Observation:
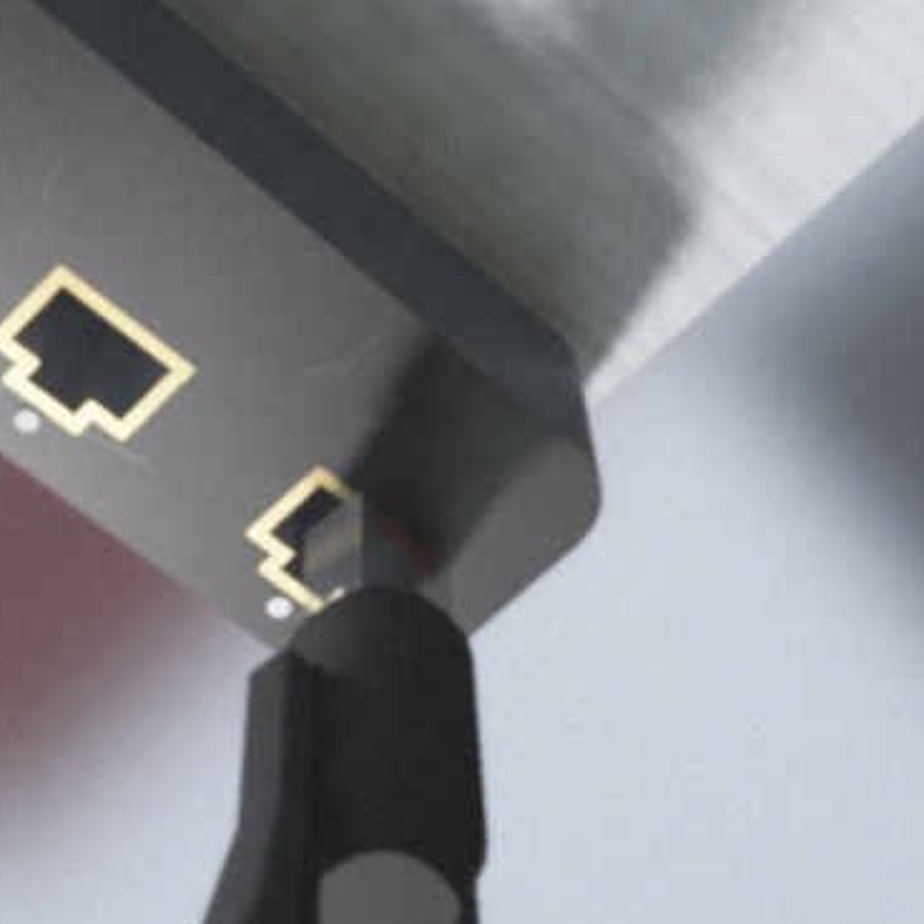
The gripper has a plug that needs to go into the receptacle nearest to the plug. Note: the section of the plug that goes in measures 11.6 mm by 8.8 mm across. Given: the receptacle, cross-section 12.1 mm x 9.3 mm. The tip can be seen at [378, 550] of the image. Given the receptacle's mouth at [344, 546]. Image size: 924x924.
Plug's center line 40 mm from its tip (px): [381, 883]
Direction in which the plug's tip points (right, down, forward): [0.00, -0.43, 0.90]
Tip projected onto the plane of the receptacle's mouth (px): [378, 549]
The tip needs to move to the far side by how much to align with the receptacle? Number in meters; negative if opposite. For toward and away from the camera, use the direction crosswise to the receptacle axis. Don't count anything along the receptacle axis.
-0.0003
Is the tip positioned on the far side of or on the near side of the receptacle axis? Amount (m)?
Far side, 0.0003 m
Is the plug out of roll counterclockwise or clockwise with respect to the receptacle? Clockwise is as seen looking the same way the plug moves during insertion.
Clockwise
